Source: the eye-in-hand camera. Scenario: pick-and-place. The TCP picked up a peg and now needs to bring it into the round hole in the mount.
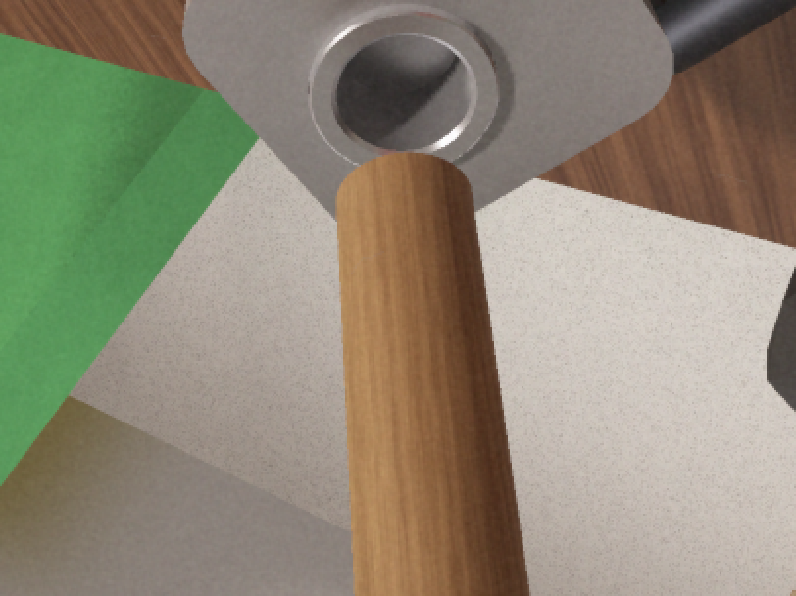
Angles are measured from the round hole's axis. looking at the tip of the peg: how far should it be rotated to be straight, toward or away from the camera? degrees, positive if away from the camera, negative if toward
+10°
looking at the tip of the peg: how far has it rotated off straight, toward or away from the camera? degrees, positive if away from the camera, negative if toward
-10°
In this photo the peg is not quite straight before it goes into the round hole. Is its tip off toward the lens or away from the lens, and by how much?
Toward the lens, 10°
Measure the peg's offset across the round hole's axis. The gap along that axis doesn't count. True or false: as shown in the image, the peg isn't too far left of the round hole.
False
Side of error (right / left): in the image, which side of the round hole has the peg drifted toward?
Left
